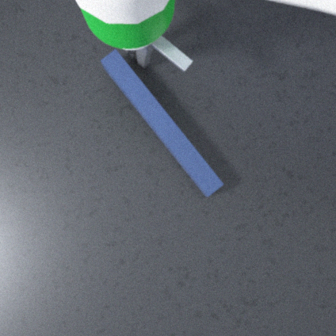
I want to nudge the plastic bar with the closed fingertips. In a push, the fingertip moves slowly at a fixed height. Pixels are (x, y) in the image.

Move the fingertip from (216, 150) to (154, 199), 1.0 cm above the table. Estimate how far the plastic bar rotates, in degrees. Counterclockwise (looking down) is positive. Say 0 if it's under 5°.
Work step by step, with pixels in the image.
In the image, it goes mostly left.
The center of mass is at (161, 124).
The push's line passes below the center of mass.
Pushing left, below the center of mass, turns it clockwise.
Answer: -39
